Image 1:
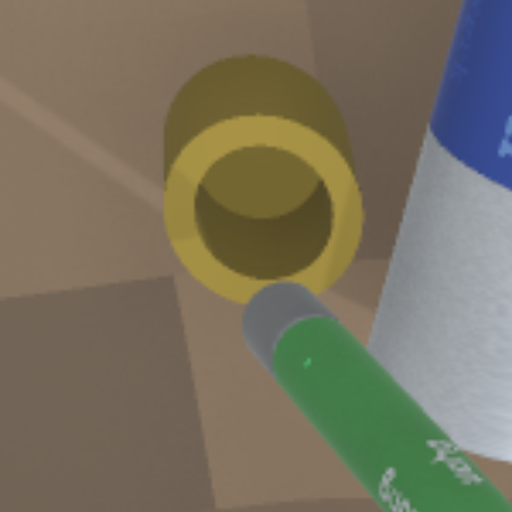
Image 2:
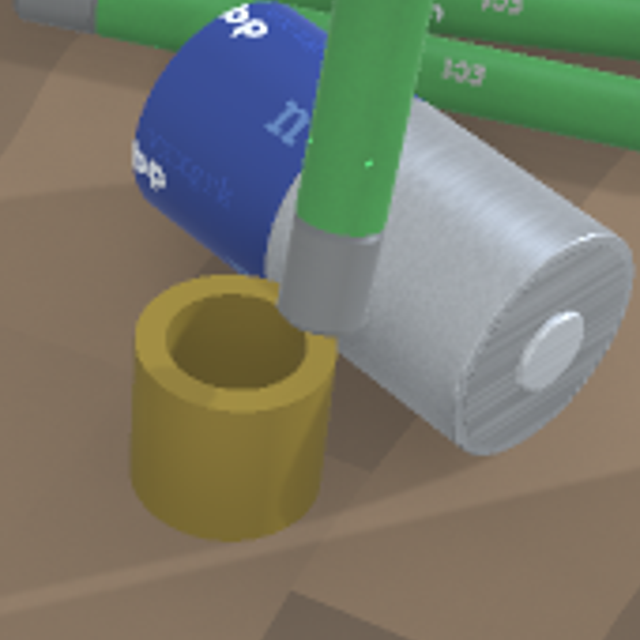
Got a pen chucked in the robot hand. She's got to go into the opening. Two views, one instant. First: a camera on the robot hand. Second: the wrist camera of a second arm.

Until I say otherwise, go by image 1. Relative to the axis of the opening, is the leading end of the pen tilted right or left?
left
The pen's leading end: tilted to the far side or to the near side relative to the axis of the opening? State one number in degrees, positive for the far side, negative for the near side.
2
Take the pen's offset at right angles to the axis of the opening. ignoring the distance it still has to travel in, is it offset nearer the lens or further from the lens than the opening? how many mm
further from the lens, 10 mm
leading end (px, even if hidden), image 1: (280, 320)
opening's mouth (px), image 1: (264, 214)
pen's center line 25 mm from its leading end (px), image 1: (349, 398)
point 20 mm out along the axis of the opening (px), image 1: (271, 280)
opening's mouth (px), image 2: (236, 341)
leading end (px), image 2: (320, 318)
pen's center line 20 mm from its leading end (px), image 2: (351, 160)
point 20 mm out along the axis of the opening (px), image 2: (247, 210)
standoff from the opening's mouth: 8 mm
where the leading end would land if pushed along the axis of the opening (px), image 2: (314, 370)
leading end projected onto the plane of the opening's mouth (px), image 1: (277, 292)
